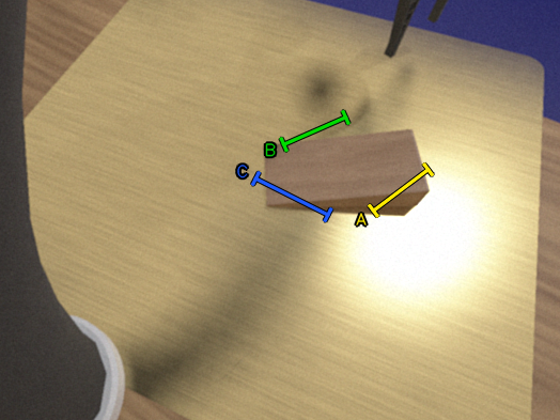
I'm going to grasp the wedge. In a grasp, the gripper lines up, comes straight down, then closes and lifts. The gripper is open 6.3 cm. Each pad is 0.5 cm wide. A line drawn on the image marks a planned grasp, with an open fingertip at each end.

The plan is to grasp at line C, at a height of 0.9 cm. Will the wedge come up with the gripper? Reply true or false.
false
